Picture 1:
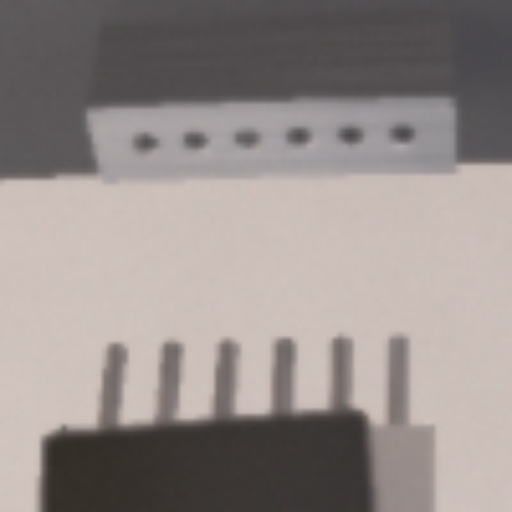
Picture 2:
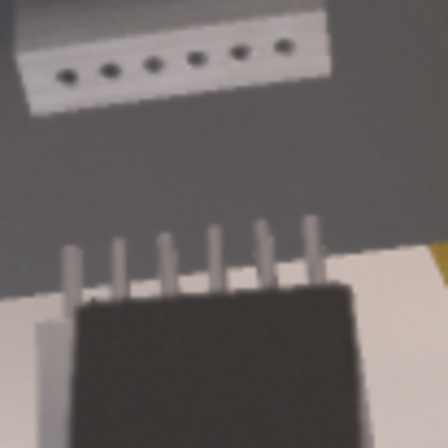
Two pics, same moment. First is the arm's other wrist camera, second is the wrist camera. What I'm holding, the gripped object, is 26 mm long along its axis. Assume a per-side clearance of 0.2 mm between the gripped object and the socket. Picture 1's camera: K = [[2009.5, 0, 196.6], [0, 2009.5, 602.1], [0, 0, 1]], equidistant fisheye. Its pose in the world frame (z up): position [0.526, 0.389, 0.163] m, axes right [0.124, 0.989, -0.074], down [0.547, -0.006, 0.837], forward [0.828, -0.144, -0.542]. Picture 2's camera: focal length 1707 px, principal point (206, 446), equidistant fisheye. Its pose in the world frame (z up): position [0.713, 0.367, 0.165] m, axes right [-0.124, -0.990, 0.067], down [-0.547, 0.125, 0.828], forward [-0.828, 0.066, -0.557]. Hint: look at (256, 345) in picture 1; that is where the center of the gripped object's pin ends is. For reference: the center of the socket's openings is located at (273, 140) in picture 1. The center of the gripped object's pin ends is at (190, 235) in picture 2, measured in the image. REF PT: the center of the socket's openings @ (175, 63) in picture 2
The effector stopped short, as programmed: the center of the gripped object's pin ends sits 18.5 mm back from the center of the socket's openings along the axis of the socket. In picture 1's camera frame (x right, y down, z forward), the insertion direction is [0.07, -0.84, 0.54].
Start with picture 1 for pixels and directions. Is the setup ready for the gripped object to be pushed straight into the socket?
Yes. It's lined up and straight, so slide it straight in.
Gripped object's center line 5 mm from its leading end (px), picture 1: (252, 408)
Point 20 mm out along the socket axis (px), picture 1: (256, 366)
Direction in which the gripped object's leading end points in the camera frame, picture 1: [0.07, -0.84, 0.54]
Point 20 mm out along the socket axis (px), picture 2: (190, 250)
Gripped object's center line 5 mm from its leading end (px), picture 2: (194, 288)
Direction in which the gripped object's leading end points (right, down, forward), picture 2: [-0.06, -0.83, 0.56]
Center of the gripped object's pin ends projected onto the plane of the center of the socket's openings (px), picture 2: (176, 64)
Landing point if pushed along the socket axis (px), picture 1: (272, 138)
